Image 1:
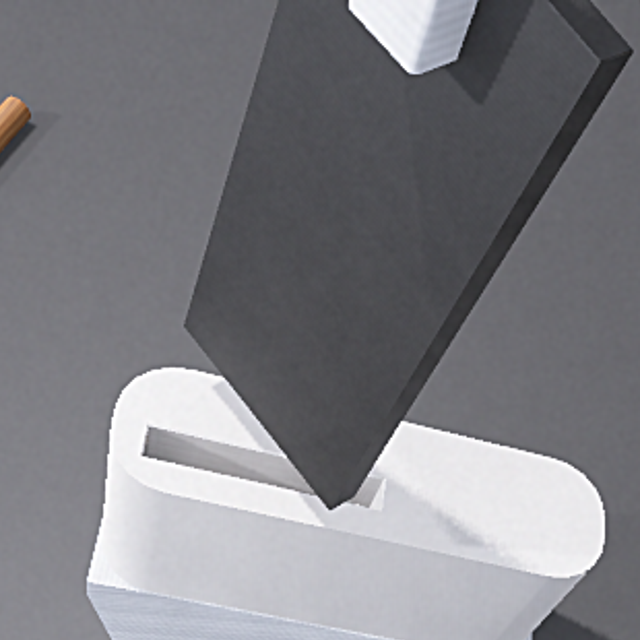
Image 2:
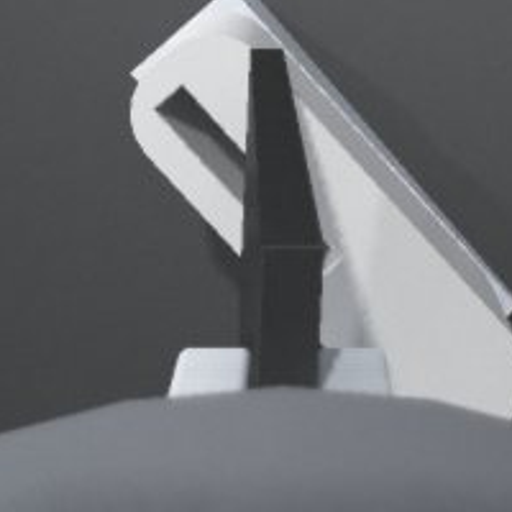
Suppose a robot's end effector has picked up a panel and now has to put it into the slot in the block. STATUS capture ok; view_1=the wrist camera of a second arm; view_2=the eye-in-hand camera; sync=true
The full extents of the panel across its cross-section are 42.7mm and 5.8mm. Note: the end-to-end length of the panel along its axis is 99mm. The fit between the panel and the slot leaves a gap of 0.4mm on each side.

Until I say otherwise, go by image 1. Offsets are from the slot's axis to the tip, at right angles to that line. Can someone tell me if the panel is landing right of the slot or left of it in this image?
It's landing left of it.

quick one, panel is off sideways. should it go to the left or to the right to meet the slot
to the right
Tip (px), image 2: (261, 168)

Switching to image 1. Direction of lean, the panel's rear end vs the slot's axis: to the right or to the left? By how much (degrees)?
Right, 4°

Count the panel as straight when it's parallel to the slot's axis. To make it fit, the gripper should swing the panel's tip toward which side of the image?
Right
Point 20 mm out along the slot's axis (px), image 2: (243, 214)
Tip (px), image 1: (268, 411)
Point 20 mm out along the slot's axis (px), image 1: (286, 406)

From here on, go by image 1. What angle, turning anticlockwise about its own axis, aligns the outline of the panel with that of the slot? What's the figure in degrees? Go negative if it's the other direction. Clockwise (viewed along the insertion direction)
+44

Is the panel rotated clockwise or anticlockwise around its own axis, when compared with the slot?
Clockwise
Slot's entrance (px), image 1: (266, 467)
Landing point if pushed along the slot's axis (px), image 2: (263, 156)
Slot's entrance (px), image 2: (248, 184)
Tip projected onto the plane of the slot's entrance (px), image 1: (260, 440)
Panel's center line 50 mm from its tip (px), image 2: (269, 274)
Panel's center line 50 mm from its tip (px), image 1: (352, 221)

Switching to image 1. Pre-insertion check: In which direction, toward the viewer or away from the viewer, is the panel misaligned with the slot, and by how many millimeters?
Away from the viewer, 5.2 mm

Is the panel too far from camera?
Yes
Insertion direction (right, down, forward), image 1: [-0.30, 0.42, 0.85]
